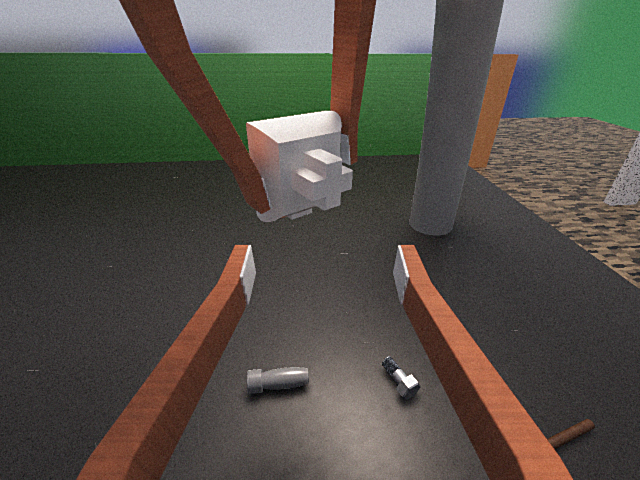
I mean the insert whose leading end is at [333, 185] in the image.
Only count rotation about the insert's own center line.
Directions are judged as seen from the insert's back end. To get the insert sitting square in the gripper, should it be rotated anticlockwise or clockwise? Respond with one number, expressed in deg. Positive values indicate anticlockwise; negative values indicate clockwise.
-11.7
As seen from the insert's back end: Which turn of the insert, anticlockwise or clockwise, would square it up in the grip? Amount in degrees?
11.7° clockwise
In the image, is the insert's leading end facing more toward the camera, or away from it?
Toward
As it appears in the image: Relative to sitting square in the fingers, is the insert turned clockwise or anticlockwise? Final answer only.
Clockwise
